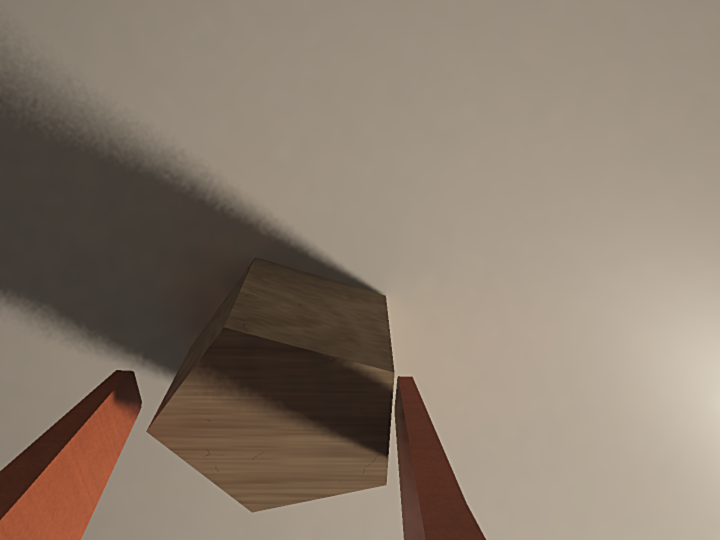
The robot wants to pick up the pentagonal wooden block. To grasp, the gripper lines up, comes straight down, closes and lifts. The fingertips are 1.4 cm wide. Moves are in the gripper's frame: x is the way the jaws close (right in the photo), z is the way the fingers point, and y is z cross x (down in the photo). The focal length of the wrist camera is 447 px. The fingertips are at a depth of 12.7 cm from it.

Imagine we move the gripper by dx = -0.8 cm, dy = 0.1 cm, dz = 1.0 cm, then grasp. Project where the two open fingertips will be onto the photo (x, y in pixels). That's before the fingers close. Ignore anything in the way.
(127, 365) and (367, 370)

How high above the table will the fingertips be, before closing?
0.8 cm

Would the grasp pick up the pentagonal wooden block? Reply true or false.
false

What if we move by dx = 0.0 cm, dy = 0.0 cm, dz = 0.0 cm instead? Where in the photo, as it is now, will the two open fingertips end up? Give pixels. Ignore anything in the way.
(137, 386) and (395, 392)
